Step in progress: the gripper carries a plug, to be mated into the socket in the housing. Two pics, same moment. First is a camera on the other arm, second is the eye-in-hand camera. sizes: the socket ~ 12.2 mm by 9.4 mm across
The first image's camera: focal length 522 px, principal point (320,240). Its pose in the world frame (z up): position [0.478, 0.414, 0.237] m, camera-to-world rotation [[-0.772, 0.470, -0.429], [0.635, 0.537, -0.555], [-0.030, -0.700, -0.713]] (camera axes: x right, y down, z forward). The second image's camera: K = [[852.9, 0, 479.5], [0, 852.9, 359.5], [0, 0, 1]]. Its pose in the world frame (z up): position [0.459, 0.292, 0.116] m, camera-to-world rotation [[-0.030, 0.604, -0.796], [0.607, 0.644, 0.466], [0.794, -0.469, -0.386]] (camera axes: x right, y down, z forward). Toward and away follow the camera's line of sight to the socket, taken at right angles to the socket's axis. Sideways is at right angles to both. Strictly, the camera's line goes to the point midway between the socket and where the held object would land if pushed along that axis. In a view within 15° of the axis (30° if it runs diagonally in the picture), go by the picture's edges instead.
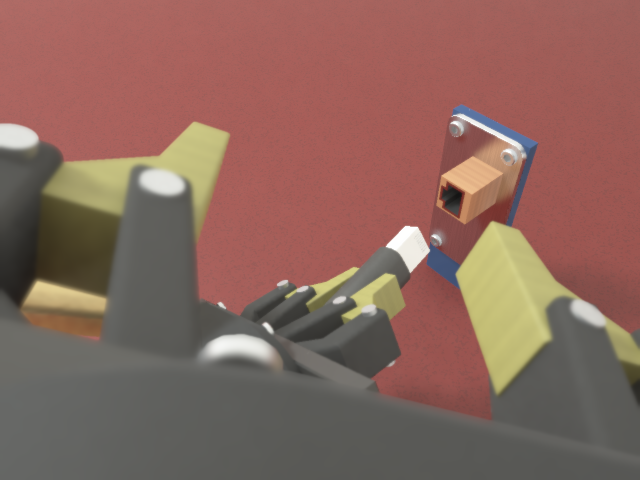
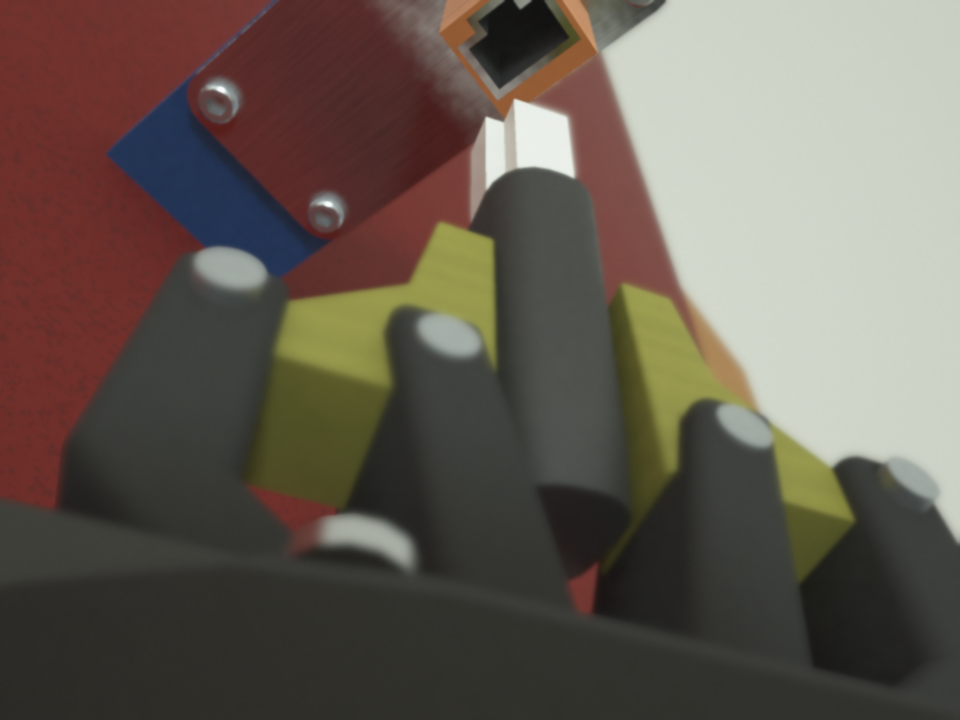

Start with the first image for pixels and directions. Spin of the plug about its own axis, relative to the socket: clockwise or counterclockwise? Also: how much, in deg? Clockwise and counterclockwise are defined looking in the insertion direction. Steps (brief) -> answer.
Across its tip, its midline runs from (411,226) to (423,250)
Matched to the socket, that would run from (418,228) to (417,247)
So it's rolled about 32° counterclockwise
Answer: Counterclockwise, 32 degrees
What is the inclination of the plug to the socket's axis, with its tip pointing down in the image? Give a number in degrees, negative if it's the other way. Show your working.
Tip at (417,238)
10 mm back along its center line: (402,254)
If it were straight, that would be at (399,250)
The difference has a component of 5.0 px down in the image
At about 2.66 px/mm, that's 5.0 / 2.66 = 1.9 mm
Its back end leans asin(1.9 / 10) = 11° that way, so its tip points up in the image
Answer: -11
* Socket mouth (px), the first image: (453,200)
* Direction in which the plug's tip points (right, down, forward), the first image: [0.65, -0.61, 0.45]
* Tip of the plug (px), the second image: (521,147)
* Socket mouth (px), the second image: (518,43)
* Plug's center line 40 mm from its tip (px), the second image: (535,408)
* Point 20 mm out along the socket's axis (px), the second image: (519,94)
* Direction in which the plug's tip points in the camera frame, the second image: [0.00, -0.74, 0.67]
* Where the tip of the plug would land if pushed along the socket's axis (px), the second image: (520,77)
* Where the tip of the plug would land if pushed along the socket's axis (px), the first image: (459,209)
